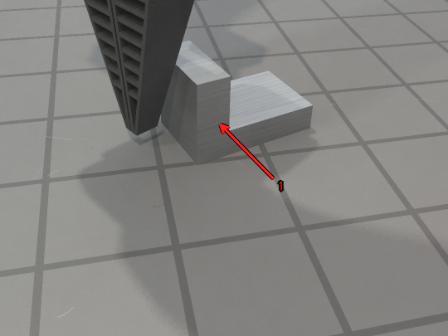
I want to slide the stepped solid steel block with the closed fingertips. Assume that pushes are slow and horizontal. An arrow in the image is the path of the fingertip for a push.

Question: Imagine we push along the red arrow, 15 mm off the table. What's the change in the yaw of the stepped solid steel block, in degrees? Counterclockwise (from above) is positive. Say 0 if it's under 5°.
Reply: -18
